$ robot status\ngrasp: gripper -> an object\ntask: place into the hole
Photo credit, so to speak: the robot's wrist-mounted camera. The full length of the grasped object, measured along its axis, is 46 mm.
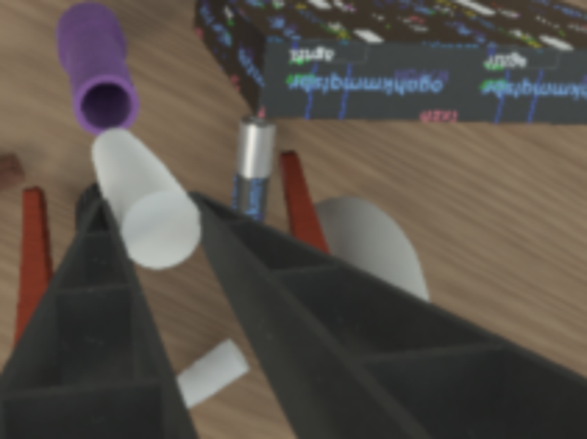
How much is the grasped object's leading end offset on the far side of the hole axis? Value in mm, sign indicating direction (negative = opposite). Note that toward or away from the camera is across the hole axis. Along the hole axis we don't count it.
-3.8
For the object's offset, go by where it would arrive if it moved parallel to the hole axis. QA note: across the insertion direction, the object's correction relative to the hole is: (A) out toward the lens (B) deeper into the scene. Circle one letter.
B
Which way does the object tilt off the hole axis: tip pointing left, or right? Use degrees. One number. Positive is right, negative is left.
-6
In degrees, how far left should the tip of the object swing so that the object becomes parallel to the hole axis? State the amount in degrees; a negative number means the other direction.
-6
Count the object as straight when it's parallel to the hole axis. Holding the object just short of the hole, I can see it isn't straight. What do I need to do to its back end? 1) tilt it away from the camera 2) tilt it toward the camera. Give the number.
1
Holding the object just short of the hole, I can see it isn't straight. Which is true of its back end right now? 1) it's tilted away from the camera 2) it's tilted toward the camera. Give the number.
2
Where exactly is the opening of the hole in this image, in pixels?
(106, 106)
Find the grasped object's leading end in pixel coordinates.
(115, 151)
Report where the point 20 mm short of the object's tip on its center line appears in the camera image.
(132, 180)
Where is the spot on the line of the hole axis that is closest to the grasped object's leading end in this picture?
(120, 164)
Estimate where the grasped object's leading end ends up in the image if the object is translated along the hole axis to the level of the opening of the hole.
(101, 94)
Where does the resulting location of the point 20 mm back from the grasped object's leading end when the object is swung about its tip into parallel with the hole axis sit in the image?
(124, 188)
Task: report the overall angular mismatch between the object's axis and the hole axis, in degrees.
7
